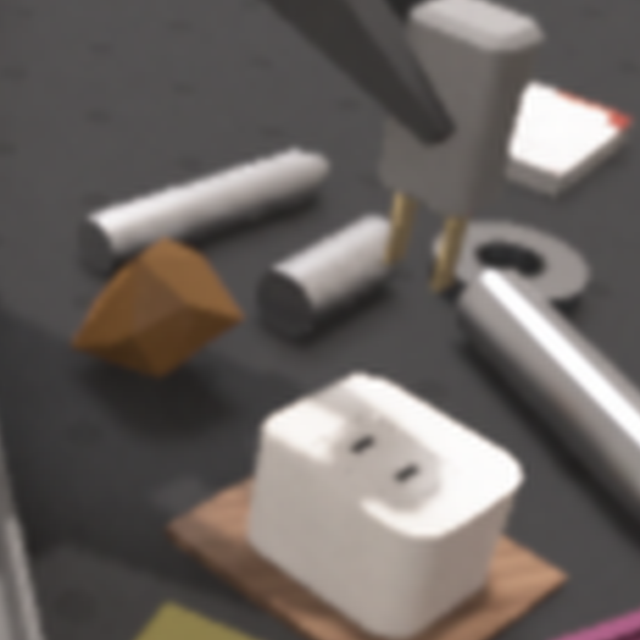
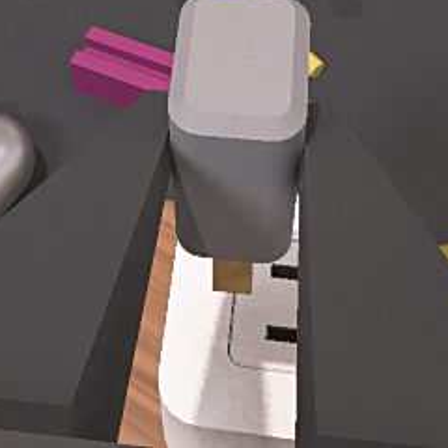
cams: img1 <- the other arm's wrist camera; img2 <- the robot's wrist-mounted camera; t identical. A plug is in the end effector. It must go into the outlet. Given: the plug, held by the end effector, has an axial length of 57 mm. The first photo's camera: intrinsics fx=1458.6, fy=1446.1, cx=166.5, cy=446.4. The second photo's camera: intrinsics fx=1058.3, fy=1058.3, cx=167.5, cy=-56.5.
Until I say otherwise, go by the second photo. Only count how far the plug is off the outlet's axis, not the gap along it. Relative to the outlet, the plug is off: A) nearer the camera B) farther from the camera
A

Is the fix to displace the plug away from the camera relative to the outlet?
Yes

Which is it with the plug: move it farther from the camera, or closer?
Move it farther from the camera, 9.1 mm.

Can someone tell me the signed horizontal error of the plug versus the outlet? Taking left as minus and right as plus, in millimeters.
-10.2 mm
